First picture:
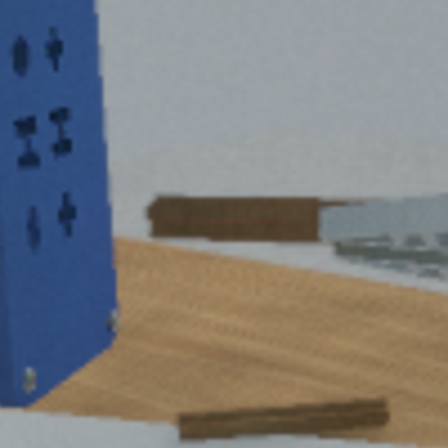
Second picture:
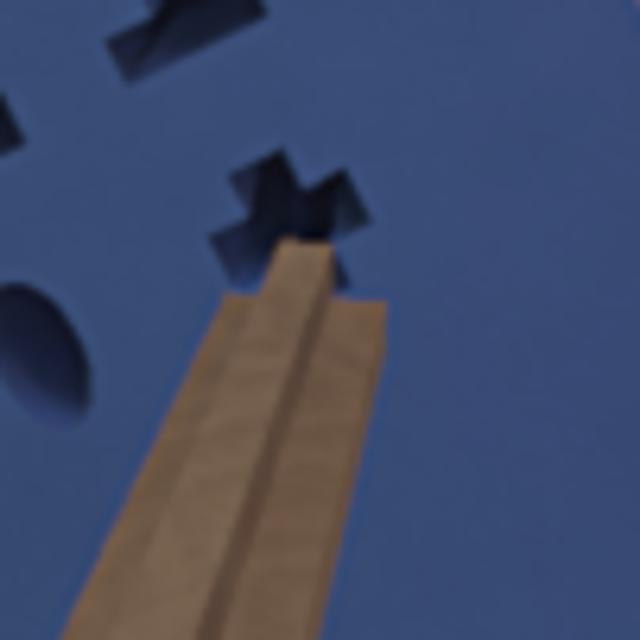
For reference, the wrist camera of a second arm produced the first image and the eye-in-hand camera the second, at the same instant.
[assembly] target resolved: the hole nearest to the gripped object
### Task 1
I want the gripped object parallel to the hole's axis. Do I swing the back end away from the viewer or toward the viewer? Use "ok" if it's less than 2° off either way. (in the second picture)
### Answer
Toward

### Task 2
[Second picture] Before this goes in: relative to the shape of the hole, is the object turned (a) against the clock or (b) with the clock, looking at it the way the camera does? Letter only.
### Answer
b

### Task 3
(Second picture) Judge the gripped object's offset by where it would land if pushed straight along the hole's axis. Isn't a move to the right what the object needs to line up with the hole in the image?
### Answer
No

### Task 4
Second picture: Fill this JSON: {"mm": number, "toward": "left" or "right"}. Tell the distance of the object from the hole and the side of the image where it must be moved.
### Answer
{"mm": 2, "toward": "left"}

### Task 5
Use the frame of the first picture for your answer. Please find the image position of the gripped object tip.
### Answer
(154, 217)

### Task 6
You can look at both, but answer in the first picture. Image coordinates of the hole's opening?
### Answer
(66, 215)

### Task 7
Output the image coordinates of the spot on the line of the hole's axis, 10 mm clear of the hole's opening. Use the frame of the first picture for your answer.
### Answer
(113, 215)

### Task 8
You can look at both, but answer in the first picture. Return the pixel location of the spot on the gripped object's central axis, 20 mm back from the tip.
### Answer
(250, 219)

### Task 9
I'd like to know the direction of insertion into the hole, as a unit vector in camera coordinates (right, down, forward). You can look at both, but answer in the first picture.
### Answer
[-0.89, 0.03, 0.45]

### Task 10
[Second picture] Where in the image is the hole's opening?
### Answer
(290, 229)

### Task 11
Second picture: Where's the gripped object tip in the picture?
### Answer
(305, 322)

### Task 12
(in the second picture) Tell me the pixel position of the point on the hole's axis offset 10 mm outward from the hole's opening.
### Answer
(279, 279)

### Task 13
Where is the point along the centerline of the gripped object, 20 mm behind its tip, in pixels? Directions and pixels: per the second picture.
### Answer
(244, 495)

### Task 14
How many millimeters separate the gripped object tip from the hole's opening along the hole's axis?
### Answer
18 mm

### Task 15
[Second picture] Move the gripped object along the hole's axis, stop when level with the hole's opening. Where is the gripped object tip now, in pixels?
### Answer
(320, 227)

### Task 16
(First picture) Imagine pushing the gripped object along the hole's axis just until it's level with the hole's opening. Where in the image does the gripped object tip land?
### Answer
(70, 216)
